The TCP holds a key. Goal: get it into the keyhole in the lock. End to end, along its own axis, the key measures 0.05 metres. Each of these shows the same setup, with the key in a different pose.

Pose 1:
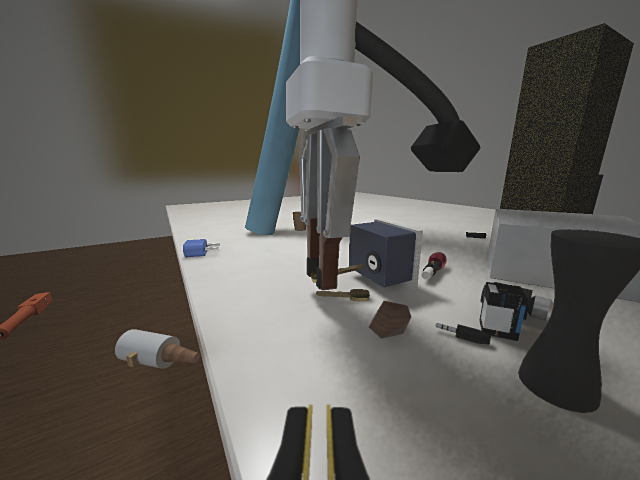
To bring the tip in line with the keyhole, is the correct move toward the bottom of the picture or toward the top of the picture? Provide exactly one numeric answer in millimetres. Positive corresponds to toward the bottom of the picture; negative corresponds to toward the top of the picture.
-1.1
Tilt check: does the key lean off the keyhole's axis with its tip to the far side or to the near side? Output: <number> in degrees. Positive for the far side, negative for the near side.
-19
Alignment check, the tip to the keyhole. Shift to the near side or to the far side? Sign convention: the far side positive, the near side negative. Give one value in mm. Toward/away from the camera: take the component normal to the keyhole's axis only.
0.9

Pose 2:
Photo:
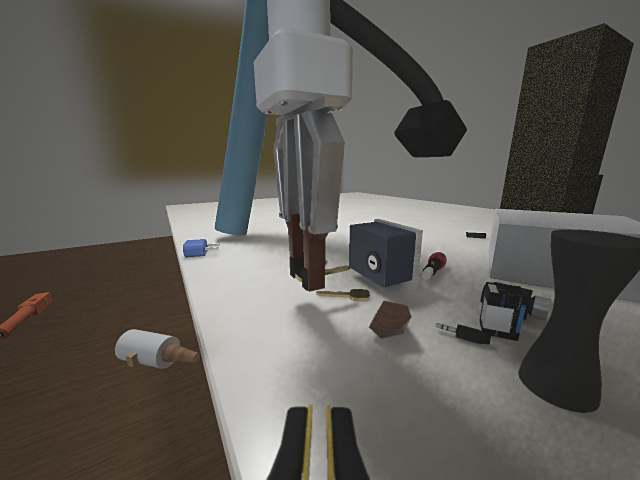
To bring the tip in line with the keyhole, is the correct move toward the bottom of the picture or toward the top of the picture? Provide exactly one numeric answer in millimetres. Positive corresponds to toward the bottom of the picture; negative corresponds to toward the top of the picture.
0.0
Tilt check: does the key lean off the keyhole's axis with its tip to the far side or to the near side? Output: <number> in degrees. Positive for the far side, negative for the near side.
0
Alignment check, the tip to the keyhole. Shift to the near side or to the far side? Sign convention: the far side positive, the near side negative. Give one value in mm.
0.0

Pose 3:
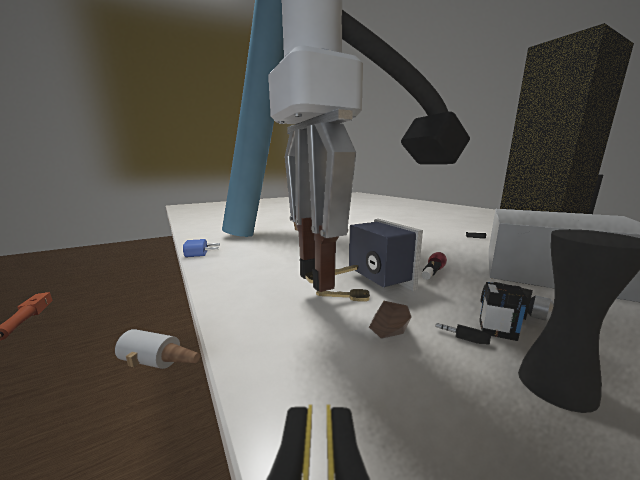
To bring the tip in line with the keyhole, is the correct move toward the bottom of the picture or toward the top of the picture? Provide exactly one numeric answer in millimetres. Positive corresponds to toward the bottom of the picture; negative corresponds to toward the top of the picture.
-0.8
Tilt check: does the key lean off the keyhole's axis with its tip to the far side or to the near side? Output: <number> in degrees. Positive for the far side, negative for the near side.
-5
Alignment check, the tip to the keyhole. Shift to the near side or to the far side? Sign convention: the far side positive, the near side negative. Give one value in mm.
-3.2
